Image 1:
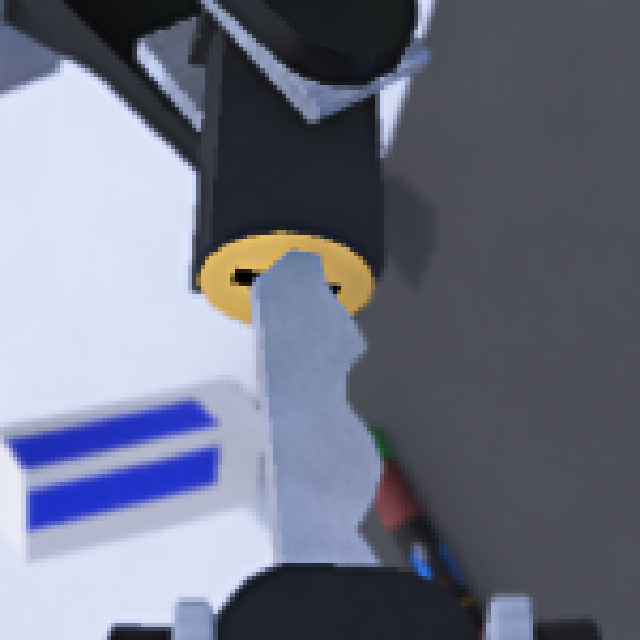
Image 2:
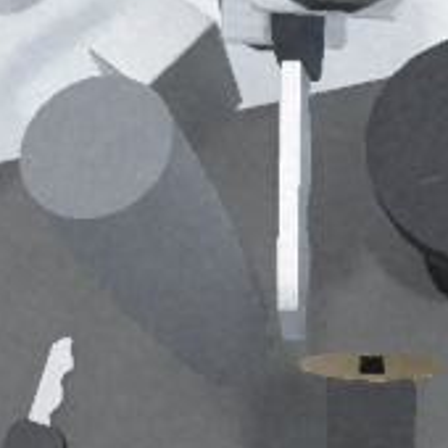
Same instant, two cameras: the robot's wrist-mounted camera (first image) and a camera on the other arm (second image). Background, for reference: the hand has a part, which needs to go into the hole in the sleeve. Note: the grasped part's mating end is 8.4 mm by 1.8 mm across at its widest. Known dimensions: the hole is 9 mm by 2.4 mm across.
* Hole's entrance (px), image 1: (285, 284)
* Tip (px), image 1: (301, 258)
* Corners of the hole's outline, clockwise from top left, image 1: (236, 266), (342, 285), (334, 300), (229, 282)
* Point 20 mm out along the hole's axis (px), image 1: (282, 500)
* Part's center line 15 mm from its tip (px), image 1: (320, 427)
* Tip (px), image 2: (294, 338)
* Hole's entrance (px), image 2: (371, 364)
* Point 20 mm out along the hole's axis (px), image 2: (374, 163)
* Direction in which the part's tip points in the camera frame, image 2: [0.00, 0.97, -0.23]
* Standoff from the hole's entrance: 2.6 mm
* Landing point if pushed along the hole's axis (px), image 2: (294, 364)
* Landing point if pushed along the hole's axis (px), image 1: (302, 231)
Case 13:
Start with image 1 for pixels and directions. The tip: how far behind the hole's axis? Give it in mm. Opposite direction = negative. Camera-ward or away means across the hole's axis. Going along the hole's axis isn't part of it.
-7.5
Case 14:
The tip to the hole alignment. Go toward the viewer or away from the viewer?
Away
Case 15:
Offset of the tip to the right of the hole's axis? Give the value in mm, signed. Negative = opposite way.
1.2
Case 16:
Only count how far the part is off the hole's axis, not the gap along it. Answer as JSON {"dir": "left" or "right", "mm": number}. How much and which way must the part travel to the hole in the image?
{"dir": "left", "mm": 1.2}
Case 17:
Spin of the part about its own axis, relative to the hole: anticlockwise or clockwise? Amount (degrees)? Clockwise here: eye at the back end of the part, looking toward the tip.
4.3° clockwise
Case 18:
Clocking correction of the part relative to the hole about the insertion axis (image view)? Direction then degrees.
CCW 4.3 deg
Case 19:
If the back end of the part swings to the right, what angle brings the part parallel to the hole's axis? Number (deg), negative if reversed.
-5.7
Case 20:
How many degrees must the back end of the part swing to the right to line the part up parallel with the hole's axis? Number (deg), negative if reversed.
-5.7
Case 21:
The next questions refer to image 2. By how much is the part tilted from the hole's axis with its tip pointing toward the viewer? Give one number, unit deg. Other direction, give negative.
5.7
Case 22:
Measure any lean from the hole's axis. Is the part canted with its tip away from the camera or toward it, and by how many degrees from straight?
Tip toward the camera, 5.7°
